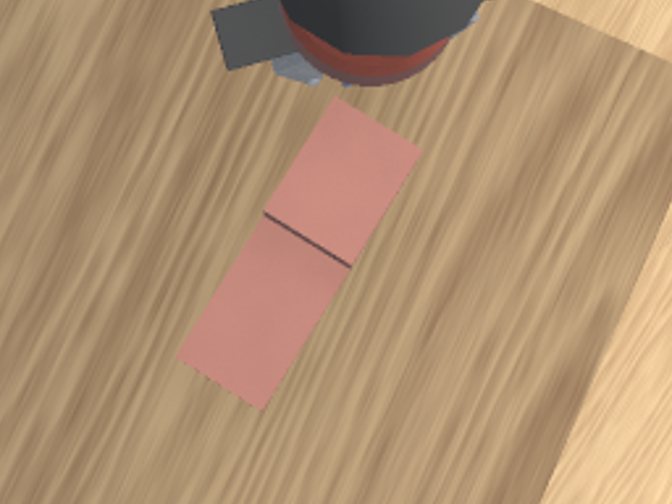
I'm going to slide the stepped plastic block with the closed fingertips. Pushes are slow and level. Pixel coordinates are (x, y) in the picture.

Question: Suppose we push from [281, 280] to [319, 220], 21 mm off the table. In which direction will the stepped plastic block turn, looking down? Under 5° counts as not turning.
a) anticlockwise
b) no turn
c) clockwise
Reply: b
